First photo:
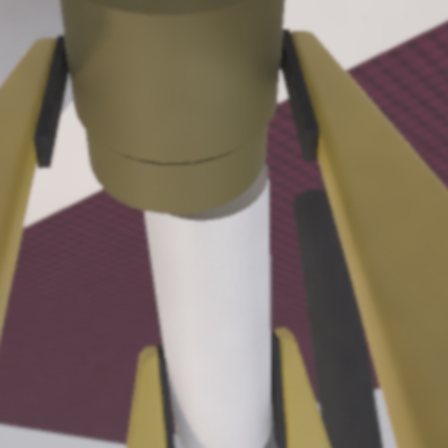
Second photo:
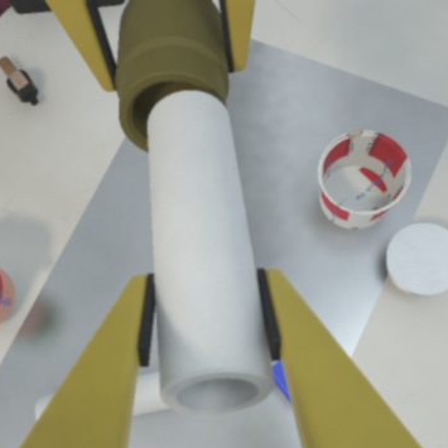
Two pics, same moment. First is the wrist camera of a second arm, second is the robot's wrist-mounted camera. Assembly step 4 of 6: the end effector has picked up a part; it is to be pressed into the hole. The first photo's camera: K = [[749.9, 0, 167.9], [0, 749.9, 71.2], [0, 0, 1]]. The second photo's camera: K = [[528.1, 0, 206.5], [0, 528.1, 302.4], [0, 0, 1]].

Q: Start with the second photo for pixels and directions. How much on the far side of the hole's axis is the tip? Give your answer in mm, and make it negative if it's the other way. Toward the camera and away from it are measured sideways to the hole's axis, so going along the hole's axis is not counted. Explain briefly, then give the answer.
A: The second photo: tip at [188, 126], hole at [173, 119]
The first photo: tip at [203, 173], hole at [176, 149]
Let g be the gap along the axis, d the offset away from the second photo's camera, and s the offset to the right in the second photo
s ≈ 5.1 mm
In the second photo it looks 2.1 mm out along the axis: 0.66 g + 0.75 d - 0.02 s = 2.1
In the first photo it looks 5.1 mm out along the axis: 0.73 g - 0.67 d - 0.12 s = 5.1
Solving: g = 5.8 mm, d = -2.2 mm
Answer: -2.2

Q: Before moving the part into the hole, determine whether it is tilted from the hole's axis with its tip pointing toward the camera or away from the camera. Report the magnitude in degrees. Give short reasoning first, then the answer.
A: If it were straight, the part would be seen about 42° from end-on
It's seen about 40° from end-on
Its rear end leans 42 - 40 = 2° toward the camera, so its tip points away from the camera
Answer: Away, 2°
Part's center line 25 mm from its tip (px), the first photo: [210, 256]
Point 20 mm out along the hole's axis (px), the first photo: [178, 217]
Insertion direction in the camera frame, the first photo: [-0.03, -0.80, -0.60]
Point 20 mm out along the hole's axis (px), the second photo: [173, 164]
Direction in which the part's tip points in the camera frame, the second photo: [-0.09, -0.84, 0.53]
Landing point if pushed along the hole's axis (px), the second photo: [188, 113]
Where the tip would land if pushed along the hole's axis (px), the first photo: [203, 153]

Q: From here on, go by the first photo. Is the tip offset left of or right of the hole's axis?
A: Right
